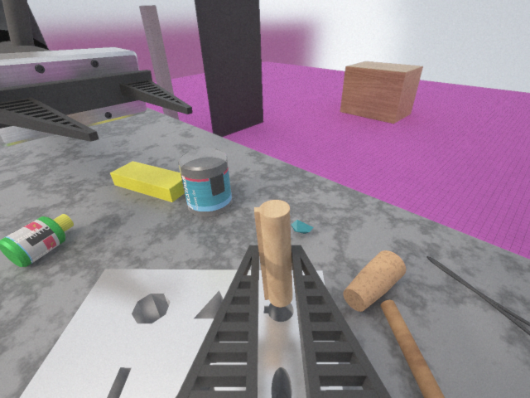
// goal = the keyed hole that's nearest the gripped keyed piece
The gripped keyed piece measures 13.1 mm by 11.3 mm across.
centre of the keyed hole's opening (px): (280, 309)
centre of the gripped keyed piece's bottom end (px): (280, 296)
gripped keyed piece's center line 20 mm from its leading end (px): (278, 266)
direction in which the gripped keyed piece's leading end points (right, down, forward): [0.08, 0.83, 0.55]
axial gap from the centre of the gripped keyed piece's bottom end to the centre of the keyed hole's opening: 7 mm
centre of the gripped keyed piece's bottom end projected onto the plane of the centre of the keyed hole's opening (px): (280, 305)
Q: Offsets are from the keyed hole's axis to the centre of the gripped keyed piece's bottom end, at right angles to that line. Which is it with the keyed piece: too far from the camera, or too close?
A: Too far from the camera, 2 mm.
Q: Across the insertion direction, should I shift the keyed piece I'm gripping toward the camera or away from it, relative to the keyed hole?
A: I should shift it toward the camera.
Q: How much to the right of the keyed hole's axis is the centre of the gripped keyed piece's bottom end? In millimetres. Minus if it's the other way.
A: 0
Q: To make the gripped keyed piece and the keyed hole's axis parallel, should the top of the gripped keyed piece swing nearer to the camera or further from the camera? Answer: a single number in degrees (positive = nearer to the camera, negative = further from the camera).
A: 1
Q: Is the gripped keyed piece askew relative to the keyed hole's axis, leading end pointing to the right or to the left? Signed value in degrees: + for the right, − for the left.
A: 3
